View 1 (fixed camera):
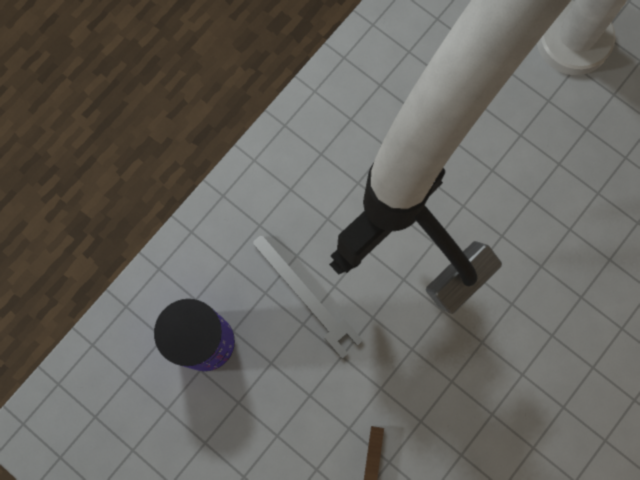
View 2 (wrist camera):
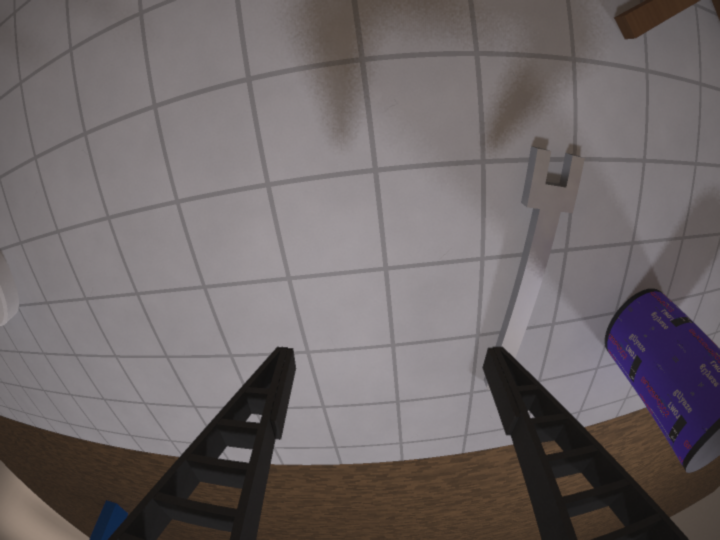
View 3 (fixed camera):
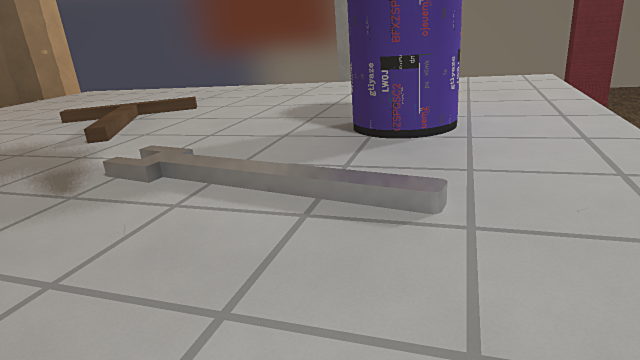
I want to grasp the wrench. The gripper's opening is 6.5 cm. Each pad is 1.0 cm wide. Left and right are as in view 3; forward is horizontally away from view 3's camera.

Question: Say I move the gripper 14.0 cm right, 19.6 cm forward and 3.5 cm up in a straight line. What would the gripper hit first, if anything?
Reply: The can
